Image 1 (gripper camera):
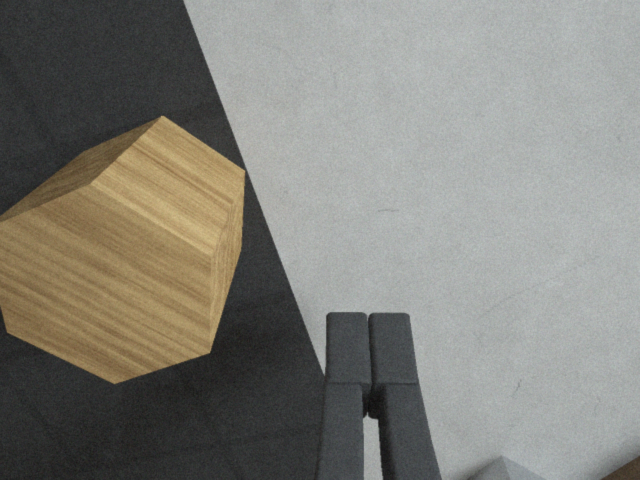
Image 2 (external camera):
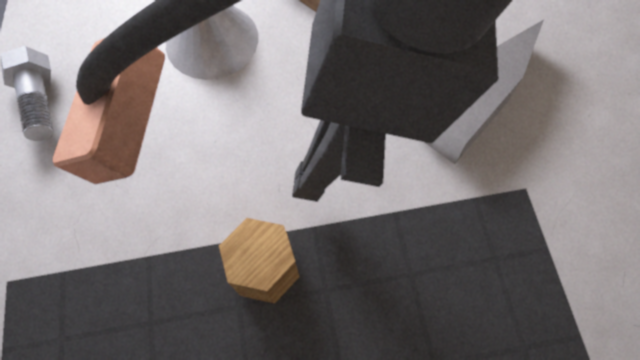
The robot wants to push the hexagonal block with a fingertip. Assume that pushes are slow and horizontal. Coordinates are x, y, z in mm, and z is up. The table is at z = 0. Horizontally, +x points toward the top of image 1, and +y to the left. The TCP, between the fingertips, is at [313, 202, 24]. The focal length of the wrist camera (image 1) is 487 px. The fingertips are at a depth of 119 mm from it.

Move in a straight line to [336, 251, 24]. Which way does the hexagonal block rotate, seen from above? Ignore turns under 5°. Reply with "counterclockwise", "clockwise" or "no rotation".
no rotation

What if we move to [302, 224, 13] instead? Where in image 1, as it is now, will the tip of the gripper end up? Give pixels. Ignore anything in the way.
[280, 337]

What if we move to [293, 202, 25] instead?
[362, 394]

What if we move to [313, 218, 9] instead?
[303, 296]

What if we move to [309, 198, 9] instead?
[376, 308]
